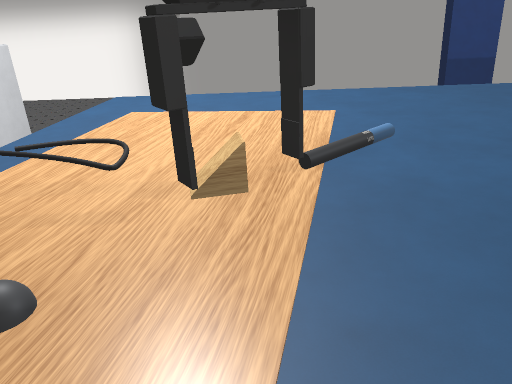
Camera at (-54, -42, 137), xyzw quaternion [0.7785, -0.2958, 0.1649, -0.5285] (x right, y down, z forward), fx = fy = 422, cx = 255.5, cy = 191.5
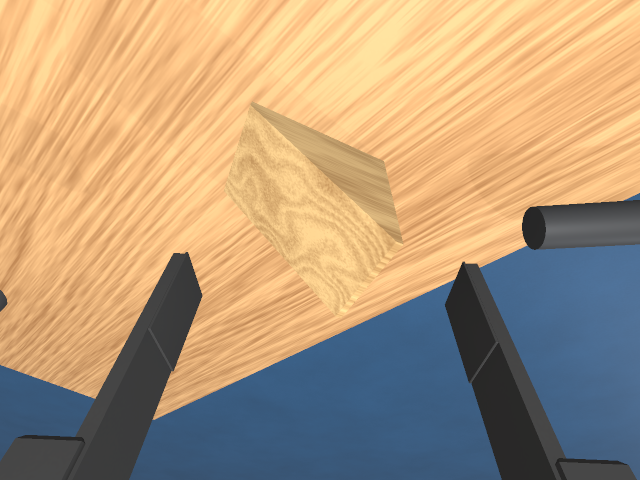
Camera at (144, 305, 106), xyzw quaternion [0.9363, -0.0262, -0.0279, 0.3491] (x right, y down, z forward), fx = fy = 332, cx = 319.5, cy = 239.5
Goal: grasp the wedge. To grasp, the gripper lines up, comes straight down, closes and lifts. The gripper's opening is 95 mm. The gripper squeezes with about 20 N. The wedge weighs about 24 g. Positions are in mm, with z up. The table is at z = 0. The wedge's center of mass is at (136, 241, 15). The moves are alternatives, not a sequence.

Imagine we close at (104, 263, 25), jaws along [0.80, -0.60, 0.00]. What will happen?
A finger hits the wedge on the way in.

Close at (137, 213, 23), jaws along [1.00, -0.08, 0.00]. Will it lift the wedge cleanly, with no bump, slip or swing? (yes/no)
no

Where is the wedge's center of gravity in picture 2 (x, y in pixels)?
(317, 205)
